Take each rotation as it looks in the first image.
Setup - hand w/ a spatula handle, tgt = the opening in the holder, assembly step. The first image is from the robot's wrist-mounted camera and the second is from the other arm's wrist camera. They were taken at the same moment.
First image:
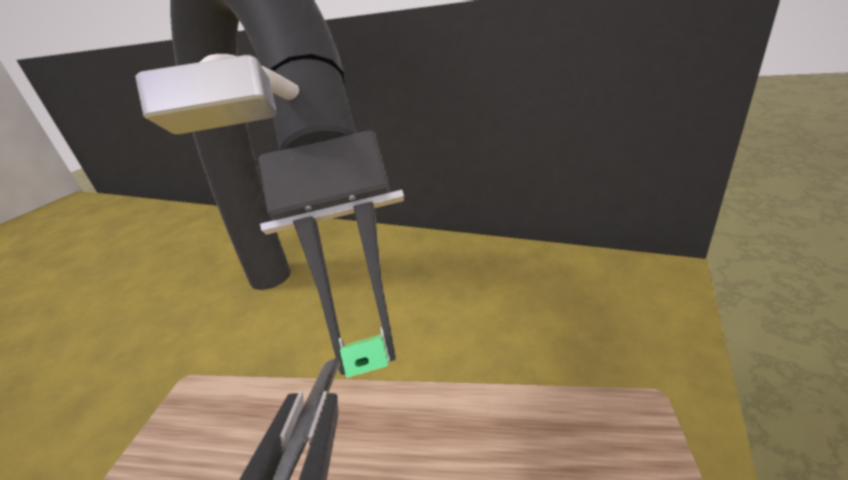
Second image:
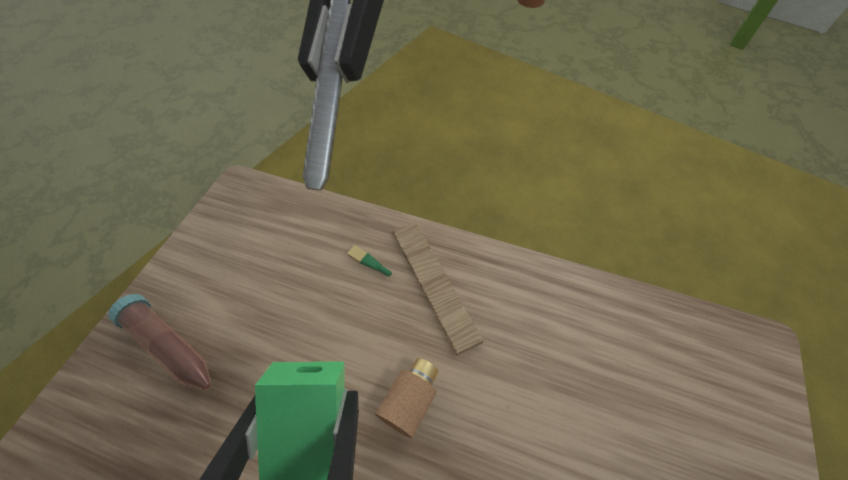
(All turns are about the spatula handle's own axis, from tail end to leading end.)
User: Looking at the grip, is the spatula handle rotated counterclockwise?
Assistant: Yes

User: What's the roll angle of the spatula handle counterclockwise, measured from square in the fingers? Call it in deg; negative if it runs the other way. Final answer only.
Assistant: 20
